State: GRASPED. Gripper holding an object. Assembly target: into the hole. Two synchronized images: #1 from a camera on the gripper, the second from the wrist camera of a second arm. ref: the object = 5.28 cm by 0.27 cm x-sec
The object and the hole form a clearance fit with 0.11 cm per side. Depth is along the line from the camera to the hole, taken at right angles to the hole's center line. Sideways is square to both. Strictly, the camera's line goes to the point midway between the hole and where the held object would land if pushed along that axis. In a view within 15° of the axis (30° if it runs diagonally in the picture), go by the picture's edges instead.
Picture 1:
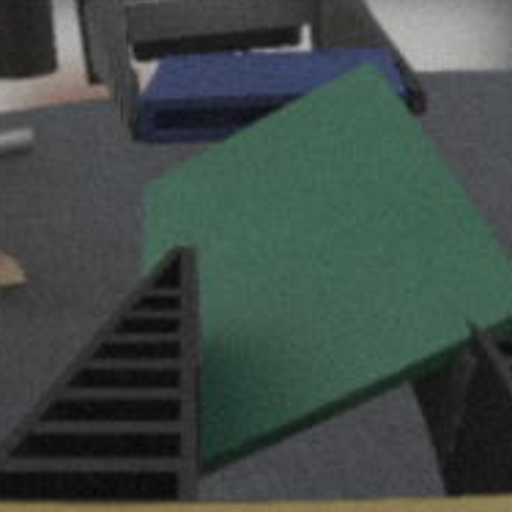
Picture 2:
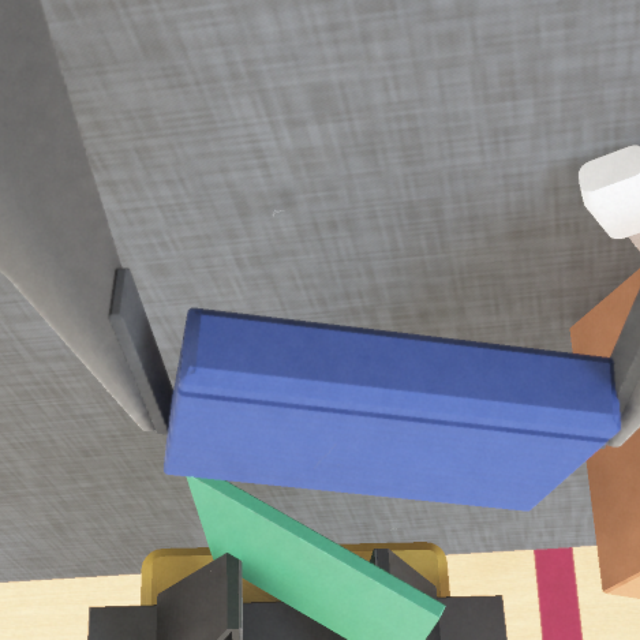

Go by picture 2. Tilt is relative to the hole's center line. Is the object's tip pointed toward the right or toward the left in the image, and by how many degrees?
Toward the left, 6.1°

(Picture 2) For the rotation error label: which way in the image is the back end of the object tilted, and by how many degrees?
Right, 6.1°

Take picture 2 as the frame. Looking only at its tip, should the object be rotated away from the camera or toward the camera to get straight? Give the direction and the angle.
Away from the camera, 7.5°

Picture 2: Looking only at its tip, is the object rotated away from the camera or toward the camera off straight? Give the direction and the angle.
Toward the camera, 7.5°

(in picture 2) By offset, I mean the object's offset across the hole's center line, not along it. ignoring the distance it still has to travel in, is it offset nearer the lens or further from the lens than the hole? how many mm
nearer the lens, 7 mm

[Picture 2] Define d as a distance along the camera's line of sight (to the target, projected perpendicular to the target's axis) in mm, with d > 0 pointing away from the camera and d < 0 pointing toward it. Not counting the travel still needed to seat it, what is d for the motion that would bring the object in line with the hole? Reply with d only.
7

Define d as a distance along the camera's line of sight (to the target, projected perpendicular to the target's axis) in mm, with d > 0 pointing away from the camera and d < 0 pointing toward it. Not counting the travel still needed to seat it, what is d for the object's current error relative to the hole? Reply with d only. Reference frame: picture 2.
-7
